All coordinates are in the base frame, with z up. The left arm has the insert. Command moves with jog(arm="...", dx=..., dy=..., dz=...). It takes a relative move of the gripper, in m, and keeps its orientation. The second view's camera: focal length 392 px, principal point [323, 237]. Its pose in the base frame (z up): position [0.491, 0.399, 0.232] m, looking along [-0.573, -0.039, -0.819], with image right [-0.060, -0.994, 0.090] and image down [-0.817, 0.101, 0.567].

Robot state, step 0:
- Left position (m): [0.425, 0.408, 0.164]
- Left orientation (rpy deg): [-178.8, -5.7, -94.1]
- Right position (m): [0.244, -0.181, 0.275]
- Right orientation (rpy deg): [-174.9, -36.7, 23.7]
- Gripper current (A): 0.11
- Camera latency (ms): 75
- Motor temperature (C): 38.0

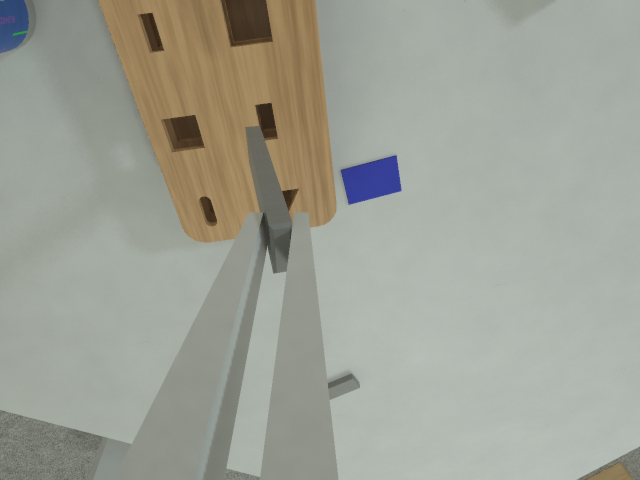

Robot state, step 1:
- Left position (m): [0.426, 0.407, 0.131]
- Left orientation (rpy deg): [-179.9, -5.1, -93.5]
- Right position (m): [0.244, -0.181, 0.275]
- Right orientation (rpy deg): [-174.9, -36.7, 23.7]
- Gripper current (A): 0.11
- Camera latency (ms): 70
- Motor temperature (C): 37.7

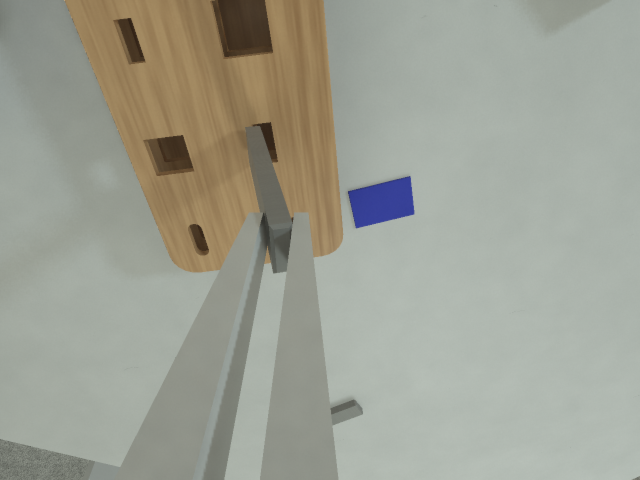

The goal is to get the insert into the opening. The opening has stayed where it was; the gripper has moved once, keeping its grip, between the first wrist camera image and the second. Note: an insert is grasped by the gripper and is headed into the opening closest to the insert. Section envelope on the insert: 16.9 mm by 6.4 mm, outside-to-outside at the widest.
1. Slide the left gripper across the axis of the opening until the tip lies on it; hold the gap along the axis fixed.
jog(arm="left", dx=-0.002, dy=-0.005, dz=0.000)

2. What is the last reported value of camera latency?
70 ms
